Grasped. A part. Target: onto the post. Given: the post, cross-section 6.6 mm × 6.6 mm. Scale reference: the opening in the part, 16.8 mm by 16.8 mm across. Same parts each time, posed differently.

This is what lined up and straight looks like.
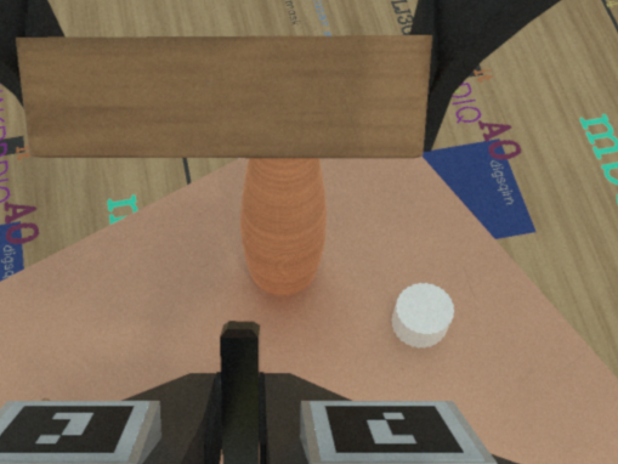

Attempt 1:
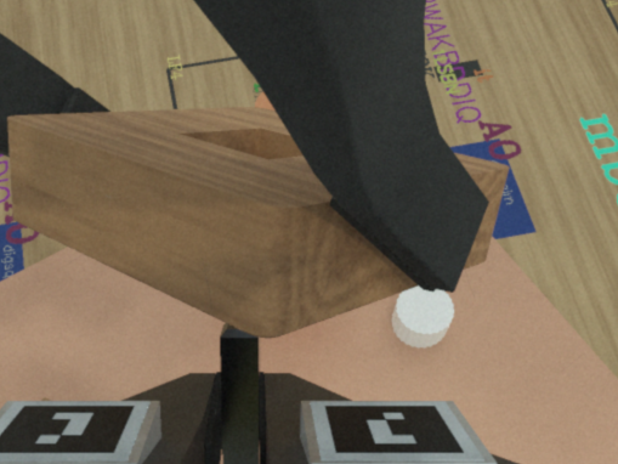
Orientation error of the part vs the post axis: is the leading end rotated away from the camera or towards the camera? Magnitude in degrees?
Away, 5 degrees
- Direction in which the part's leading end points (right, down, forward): [-0.10, 0.88, 0.45]

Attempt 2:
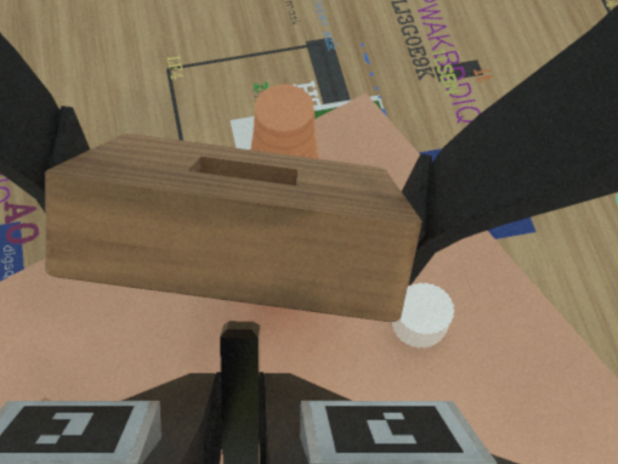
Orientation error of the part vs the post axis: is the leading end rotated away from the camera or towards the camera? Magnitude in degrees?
Away, 2 degrees
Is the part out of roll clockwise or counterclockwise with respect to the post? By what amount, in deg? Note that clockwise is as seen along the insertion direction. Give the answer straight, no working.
0 degrees
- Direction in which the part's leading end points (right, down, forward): [-0.12, 0.91, 0.41]

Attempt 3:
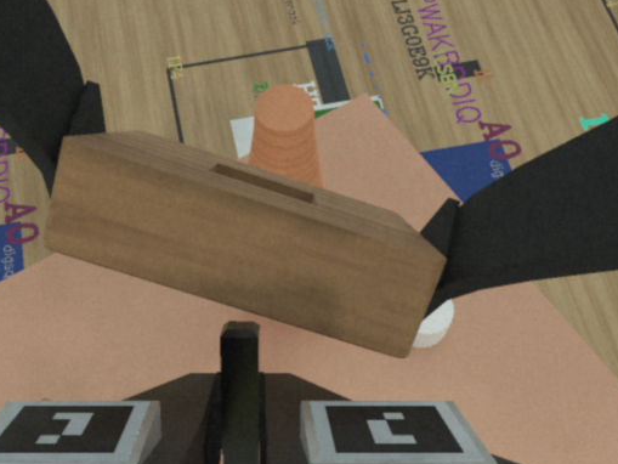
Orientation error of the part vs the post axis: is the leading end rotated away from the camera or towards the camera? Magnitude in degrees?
Towards, 2 degrees
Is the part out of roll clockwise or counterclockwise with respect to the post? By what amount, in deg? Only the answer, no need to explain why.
0 degrees
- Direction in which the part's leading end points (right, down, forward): [-0.29, 0.90, 0.33]

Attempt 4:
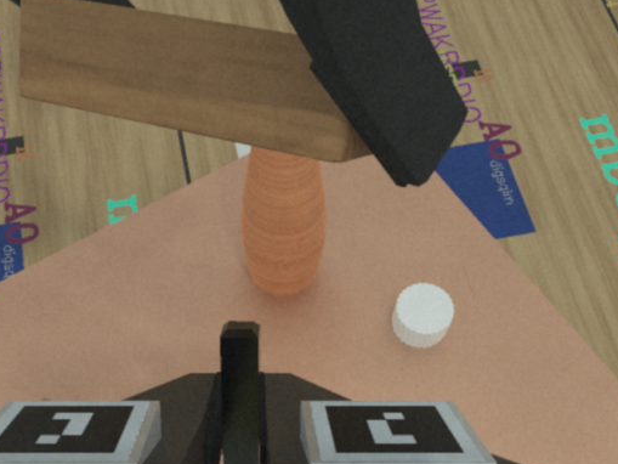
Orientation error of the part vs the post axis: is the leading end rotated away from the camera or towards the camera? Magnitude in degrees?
Away, 2 degrees
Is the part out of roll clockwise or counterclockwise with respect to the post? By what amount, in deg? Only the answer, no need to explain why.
Clockwise, 20 degrees
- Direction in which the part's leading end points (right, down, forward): [-0.15, 0.90, 0.40]

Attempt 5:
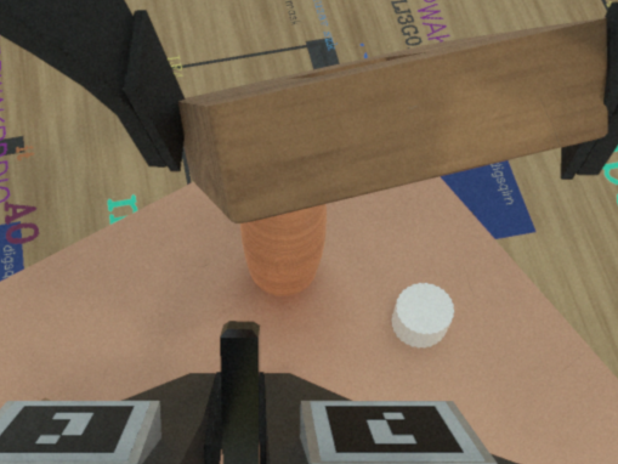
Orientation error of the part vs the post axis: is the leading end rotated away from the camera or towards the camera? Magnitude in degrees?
Away, 1 degree
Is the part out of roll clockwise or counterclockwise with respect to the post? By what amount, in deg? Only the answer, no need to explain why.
Counterclockwise, 14 degrees
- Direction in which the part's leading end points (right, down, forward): [0.20, 0.90, 0.39]
